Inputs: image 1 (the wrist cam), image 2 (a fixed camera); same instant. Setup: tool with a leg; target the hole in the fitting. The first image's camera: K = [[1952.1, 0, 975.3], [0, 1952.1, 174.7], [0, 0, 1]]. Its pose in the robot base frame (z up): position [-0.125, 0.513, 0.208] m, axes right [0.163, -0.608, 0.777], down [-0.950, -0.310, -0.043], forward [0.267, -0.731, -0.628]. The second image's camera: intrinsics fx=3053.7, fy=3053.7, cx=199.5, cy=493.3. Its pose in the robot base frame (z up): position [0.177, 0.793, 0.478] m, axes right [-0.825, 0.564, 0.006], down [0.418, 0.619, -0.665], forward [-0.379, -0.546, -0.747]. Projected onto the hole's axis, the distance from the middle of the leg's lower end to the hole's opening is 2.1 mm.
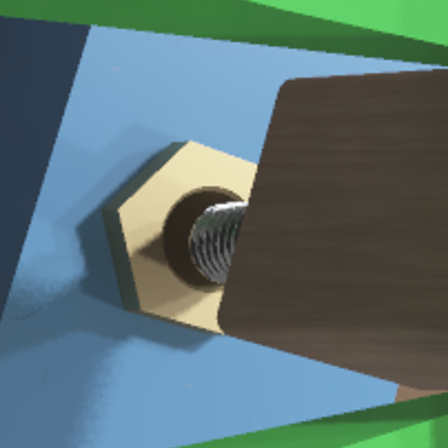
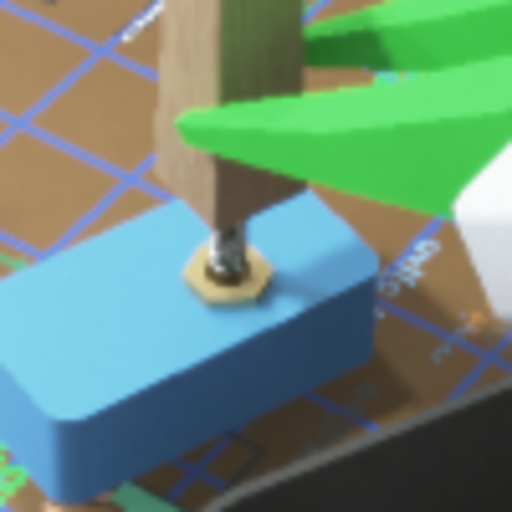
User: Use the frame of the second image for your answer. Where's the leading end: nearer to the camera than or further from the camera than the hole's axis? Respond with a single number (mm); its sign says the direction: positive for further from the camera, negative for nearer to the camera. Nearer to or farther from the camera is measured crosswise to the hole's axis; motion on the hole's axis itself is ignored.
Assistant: 0.5
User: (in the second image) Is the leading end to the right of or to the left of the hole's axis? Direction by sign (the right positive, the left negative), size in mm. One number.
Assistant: 0.1
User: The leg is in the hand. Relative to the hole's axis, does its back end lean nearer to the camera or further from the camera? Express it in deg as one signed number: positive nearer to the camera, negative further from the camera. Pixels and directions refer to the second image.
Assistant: 0
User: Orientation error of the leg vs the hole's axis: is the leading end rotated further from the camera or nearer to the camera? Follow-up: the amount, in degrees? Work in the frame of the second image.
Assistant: 0°
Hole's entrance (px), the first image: (211, 239)
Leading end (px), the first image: (225, 243)
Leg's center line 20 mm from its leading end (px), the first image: (343, 239)
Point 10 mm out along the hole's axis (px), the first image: (267, 236)
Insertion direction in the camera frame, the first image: [-0.78, 0.04, 0.63]
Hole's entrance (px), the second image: (228, 270)
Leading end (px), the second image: (229, 261)
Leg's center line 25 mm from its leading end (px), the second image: (230, 172)
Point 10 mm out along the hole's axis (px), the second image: (228, 235)
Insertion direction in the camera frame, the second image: [-0.01, 0.66, 0.75]
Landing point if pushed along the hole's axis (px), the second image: (229, 268)
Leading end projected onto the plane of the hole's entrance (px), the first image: (213, 244)
